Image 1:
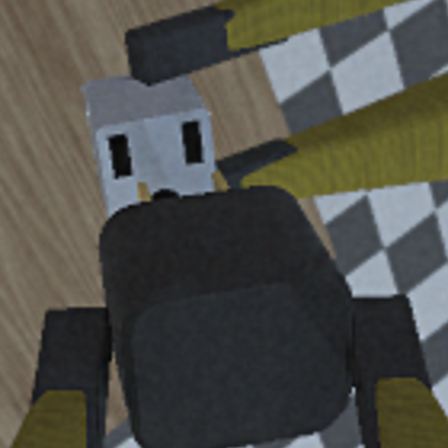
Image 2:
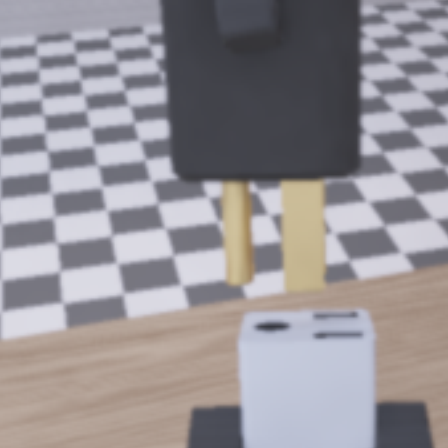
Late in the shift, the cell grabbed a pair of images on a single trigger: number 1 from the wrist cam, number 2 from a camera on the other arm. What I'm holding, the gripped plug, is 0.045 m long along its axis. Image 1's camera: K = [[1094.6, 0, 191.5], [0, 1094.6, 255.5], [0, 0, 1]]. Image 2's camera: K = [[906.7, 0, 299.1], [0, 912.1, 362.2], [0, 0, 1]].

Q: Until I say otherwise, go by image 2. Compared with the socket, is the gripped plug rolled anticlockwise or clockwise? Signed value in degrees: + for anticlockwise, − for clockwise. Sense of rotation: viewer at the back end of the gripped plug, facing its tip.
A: -3

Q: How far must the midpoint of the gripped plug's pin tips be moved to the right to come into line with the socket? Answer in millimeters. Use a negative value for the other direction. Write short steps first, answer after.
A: Tip at (275, 282), socket at (306, 325)
Gap along the axis ≈ 7.9 mm
Pushed straight in, it lands at (276, 328)
Its miss has a component of 29.8 px to the left
Scale that way ≈ 5.89 px/mm
Offset = 29.8 / 5.89 = 5.1 mm
=> 5.1

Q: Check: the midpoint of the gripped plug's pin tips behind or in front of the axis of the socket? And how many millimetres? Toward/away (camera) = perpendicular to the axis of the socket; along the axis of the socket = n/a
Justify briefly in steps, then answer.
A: Image 2: tip at (275, 282), socket at (306, 325)
Image 1: tip at (181, 219), socket at (160, 175)
Let g be the gap along the axis, d the offset away from image 2's camera, and s the offset to the right in image 2
s ≈ -5.1 mm
In image 2 it looks 7.2 mm out along the axis: 0.97 g + 0.26 d = 7.2
In image 1 it looks 0.6 mm across the axis (right is positive): -0.98 d + 0.19 s = 0.6
Solving: g = 7.9 mm, d = -1.6 mm
=> in front, 1.6 mm

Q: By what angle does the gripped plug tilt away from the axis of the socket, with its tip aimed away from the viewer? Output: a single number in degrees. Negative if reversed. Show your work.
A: If it were straight, the gripped plug would be seen about 78° from end-on
It's seen about 78° from end-on
Its back end leans 78 - 78 = 0°
=> 0
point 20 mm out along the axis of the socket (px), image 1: (181, 228)
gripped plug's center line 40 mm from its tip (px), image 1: (234, 349)
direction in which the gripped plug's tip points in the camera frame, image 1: [-0.19, -0.48, 0.86]
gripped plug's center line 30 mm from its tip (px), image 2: (268, 93)
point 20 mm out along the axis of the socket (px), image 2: (303, 207)
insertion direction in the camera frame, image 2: [0.03, 0.95, 0.30]
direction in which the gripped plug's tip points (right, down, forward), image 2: [0.03, 0.95, 0.30]
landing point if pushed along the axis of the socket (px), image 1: (173, 199)
